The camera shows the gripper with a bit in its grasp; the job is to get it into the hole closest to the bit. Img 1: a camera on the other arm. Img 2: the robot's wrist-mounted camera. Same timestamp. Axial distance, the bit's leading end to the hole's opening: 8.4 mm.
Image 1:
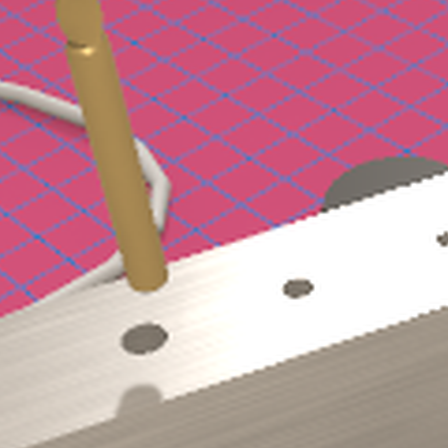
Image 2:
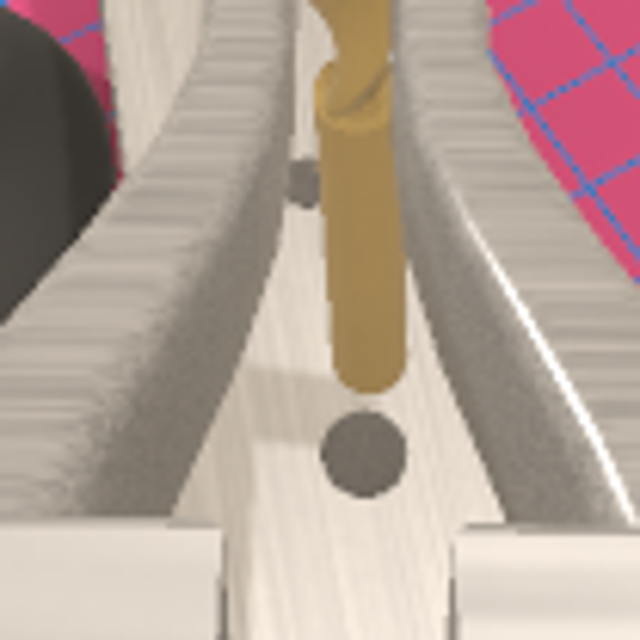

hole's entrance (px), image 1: (144, 338)
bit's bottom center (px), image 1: (149, 282)
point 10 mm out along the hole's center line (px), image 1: (129, 273)
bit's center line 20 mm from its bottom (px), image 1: (111, 139)
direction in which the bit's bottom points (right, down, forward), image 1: [0.17, 0.78, 0.60]
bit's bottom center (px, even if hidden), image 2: (369, 360)
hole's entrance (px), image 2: (364, 453)
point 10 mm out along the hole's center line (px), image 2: (365, 379)
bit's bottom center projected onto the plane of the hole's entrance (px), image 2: (369, 422)
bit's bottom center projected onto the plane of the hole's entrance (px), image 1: (161, 337)
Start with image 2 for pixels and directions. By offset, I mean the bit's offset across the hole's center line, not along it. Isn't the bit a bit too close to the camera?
No
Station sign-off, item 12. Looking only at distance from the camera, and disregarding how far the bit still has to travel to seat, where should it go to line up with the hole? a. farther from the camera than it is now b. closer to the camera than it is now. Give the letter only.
b
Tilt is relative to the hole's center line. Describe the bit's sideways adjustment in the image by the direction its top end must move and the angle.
Right, 2°
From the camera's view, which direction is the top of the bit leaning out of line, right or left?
Left
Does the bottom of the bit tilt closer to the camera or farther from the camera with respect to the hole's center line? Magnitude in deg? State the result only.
2° farther
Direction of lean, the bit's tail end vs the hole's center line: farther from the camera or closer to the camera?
closer
